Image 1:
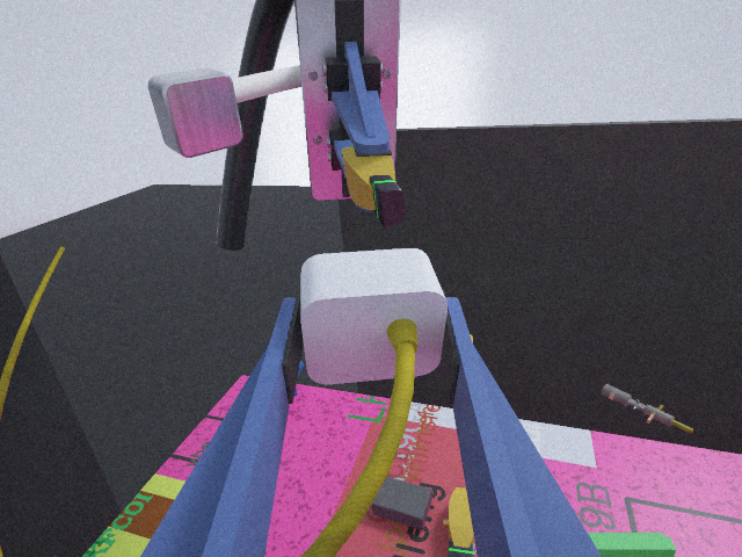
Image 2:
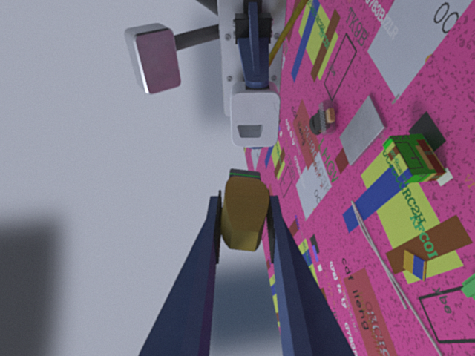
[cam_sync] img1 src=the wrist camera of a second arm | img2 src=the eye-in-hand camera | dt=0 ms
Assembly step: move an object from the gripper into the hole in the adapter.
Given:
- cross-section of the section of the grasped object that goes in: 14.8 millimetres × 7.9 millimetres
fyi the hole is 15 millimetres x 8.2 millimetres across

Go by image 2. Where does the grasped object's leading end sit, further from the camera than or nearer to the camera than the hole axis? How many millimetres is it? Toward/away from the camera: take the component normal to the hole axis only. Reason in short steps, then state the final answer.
Image 2: tip at [244, 176], hole at [250, 131]
Image 1: tip at [392, 207], hole at [389, 283]
Let g be the gap along the axis, d the offset away from image 2's camera, and s the offset to the right in image 2
s ≈ -4.1 mm
In image 2 it looks 21.5 mm out along the axis: 0.43 g + 0.9 d + 0.03 s = 21.5
In image 1 it looks 23.8 mm out along the axis: 0.61 g - 0.2 d - 0.77 s = 23.8
Solving: g = 36.1 mm, d = 6.8 mm
Answer: further, 6.8 mm

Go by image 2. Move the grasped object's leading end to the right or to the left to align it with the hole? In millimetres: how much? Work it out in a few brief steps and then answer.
Tip at [244, 176], hole at [250, 131]
Gap along the axis ≈ 36.0 mm
Pushed straight in, it lands at [243, 142]
Its miss has a component of 7.0 px to the left
Scale that way ≈ 1.72 px/mm
Offset = 7.0 / 1.72 = 4.1 mm
Answer: right, 4.1 mm

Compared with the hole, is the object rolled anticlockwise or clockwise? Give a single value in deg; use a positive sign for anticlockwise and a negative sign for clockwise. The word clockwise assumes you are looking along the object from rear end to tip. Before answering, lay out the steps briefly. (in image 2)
Across its tip, its midline runs from [229, 175] to [258, 178]
Matched to the hole, that would run from [229, 177] to [258, 176]
So it's rolled about 8° clockwise
Answer: -8

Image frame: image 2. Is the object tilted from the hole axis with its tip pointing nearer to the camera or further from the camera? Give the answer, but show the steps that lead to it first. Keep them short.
If it were straight, the object would be seen about 35° from end-on
It's seen about 25° from end-on
Its rear end leans 35 - 25 = 10° nearer to the camera, so its tip points further from the camera
Answer: further
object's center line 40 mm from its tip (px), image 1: [361, 163]
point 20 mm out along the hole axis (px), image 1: [379, 244]
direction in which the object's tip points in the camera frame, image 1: [0.28, 0.57, -0.77]
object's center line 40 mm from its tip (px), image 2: [244, 224]
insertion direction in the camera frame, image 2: [0.01, -0.57, 0.82]
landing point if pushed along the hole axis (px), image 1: [415, 269]

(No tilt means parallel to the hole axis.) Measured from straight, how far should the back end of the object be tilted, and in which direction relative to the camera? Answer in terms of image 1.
3°, away from the camera

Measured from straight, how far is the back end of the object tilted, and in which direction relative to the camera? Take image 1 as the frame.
3°, toward the camera

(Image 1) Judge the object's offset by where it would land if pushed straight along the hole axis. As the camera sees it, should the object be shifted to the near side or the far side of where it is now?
the far side

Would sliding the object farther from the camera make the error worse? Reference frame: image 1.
No
